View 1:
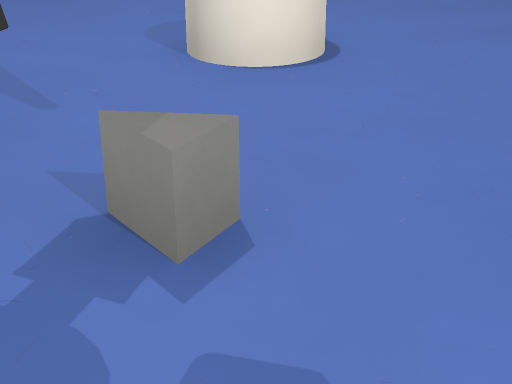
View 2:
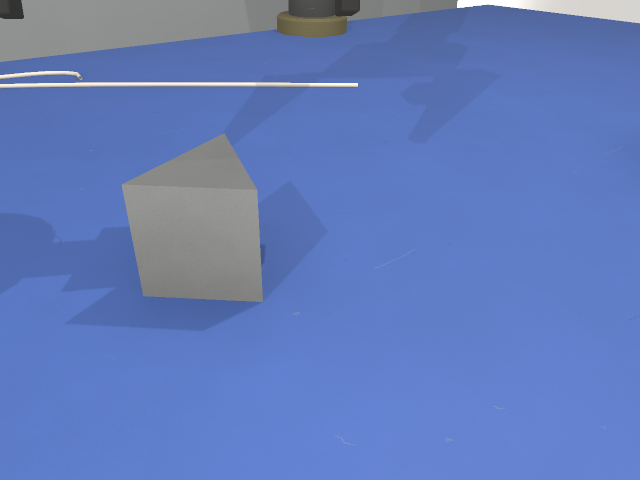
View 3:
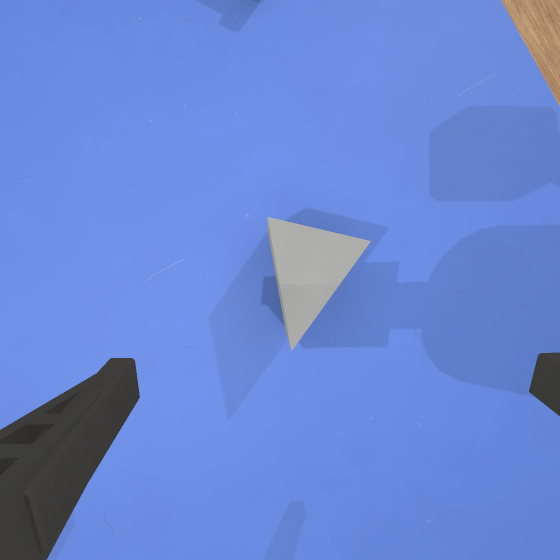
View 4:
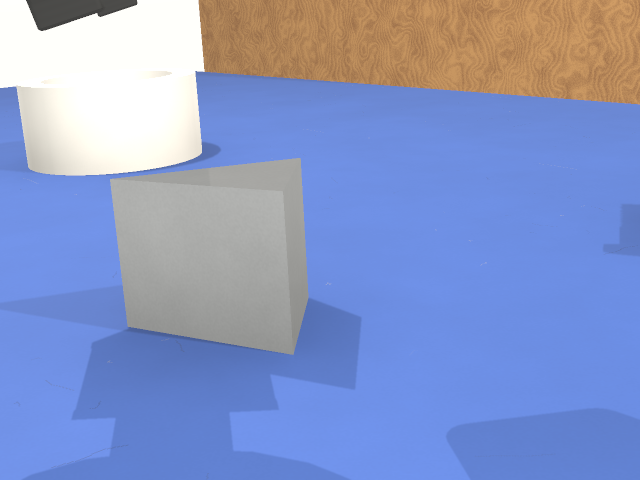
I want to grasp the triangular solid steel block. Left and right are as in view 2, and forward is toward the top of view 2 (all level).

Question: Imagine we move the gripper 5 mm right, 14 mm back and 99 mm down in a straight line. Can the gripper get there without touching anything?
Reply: No
